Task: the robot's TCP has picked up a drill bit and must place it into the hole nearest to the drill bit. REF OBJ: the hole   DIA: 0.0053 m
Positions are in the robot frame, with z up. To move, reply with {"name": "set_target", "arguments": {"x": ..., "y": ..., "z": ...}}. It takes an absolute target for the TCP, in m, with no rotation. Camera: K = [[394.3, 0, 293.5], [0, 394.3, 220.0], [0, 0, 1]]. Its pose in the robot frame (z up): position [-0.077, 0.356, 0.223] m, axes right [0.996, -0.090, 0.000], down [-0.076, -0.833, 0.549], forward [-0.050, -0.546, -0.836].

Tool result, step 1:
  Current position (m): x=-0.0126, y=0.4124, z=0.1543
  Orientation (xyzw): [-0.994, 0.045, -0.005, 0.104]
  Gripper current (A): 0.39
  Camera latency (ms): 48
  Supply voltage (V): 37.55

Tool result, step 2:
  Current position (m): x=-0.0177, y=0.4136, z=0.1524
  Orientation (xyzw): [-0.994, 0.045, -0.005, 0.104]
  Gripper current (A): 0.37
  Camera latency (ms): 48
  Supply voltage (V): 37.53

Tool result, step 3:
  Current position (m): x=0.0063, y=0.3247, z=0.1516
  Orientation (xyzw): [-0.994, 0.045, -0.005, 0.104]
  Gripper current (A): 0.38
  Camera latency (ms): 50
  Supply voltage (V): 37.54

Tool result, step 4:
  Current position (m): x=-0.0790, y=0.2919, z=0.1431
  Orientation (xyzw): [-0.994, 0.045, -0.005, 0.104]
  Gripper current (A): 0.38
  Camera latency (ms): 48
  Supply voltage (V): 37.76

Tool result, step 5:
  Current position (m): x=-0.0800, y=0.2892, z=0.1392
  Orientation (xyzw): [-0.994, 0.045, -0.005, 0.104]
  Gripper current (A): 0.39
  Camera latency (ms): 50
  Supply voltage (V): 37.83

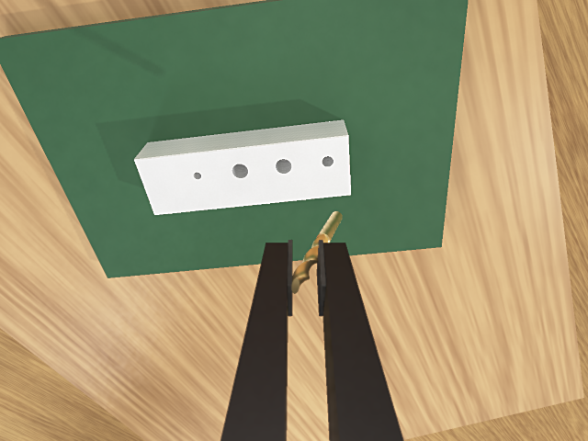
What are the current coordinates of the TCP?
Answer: x=-0.0800, y=0.2892, z=0.1392
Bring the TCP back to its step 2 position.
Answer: {"name": "set_target", "arguments": {"x": -0.0177, "y": 0.4136, "z": 0.1524}}
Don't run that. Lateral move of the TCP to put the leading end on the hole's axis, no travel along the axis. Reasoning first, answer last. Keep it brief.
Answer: Now at x=-0.0800, y=0.2892, z=0.1392
Move by x=0.0000, y=0.0001, z=0.0000
x: -0.0800 + 0.0000 = -0.0800
y: 0.2892 + 0.0001 = 0.2893
z: 0.1392 + 0.0000 = 0.1392
Answer: {"name": "set_target", "arguments": {"x": -0.0800, "y": 0.2893, "z": 0.1392}}
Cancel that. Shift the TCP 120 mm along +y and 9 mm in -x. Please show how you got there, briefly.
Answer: Now at x=-0.0800, y=0.2892, z=0.1392
Move by x=-0.0090, y=0.1200, z=0.0000
x: -0.0800 - 0.0090 = -0.0890
y: 0.2892 + 0.1200 = 0.4092
z: 0.1392 + 0.0000 = 0.1392
Answer: {"name": "set_target", "arguments": {"x": -0.0890, "y": 0.4092, "z": 0.1392}}
